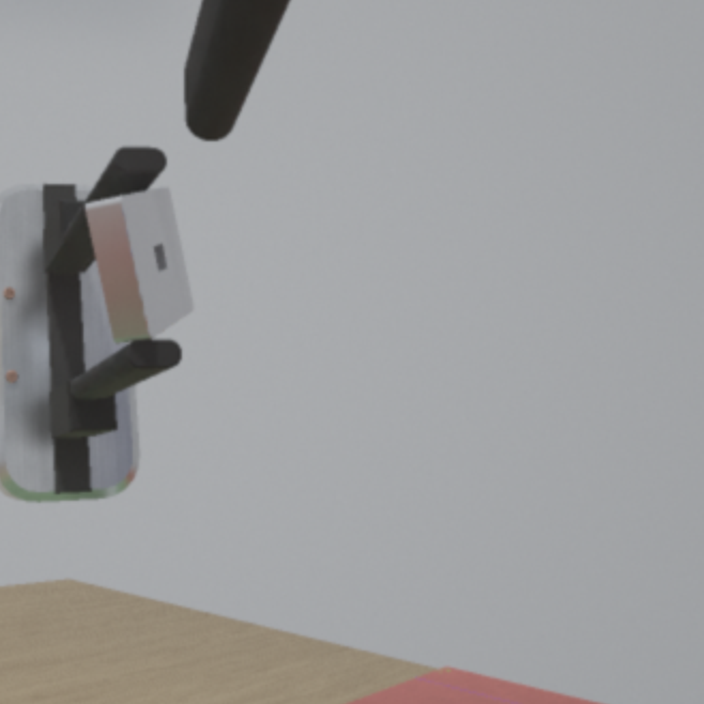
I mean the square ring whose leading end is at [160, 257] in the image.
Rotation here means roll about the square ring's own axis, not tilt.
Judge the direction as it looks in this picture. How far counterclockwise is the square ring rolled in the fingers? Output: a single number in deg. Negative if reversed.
20
